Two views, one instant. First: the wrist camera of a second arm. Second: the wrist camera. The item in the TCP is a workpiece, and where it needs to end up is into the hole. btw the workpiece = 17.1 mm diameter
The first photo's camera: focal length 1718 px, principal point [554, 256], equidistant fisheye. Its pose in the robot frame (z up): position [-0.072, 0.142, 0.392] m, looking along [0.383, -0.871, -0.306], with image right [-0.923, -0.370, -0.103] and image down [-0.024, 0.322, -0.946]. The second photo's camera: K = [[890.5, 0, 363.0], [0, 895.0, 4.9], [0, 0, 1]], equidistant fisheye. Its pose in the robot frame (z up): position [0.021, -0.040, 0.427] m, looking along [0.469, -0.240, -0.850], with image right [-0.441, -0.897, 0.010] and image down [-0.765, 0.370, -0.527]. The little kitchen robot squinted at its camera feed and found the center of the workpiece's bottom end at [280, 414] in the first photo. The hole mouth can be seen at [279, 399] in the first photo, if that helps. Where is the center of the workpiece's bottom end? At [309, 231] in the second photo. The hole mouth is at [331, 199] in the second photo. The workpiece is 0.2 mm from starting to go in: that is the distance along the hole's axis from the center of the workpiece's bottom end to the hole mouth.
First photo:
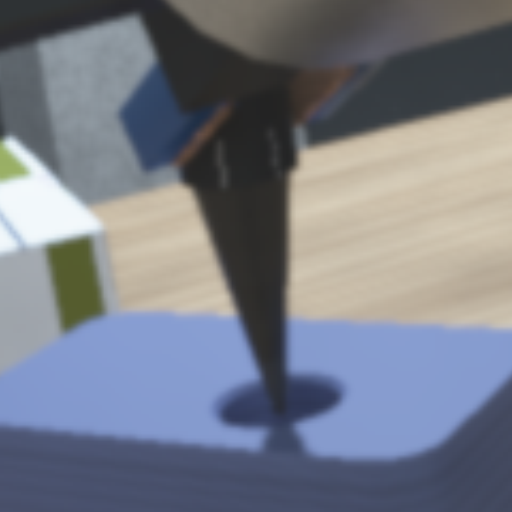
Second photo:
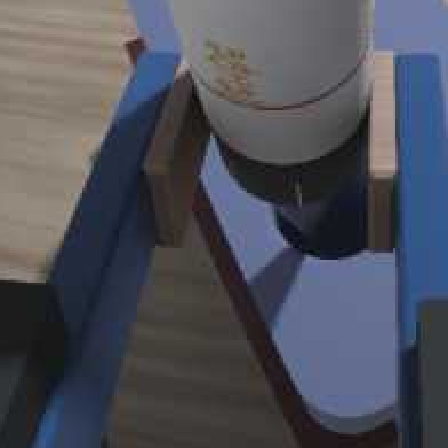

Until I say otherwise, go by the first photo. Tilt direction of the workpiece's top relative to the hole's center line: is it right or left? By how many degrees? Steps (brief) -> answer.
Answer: Lower end at [280, 414]
30 mm back along its center line: [247, 218]
If it were straight, that would be at [248, 218]
The difference has a component of 0.8 px left
At about 7.09 px/mm, that's 0.8 / 7.09 = 0.1 mm
Its top leans asin(0.1 / 30) = 0° that way
Final answer: 0°
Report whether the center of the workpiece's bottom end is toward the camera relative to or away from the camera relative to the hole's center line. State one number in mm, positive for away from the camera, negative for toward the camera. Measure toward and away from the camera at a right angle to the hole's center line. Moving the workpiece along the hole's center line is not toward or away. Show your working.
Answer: The first photo: lower end at [280, 414], hole at [279, 399]
The second photo: lower end at [309, 231], hole at [331, 199]
Let g be the gap along the axis, d the offset away from the first photo's camera, and s the offset to the right in the first photo
s ≈ -0.1 mm
In the first photo it looks -2.1 mm out along the axis: 0.93 g + 0.36 d = -2.1
In the second photo it looks -4.7 mm out along the axis: 0.33 g + 0.78 d - 0.53 s = -4.7
Solving: g = 0.1 mm, d = -6.1 mm
Final answer: -6.1
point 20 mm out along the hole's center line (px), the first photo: [257, 273]
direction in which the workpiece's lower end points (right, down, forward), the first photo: [0.11, 0.95, 0.31]
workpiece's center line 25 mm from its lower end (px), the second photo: [299, 172]
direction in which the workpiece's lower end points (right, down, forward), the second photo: [-0.01, 0.53, 0.85]
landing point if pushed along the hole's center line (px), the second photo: [309, 232]
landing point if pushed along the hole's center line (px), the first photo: [280, 415]
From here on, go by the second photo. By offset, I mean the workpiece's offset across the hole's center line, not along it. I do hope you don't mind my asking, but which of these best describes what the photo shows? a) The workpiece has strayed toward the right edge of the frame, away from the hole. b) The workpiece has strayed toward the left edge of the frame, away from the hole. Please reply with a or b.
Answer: b
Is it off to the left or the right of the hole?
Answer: left
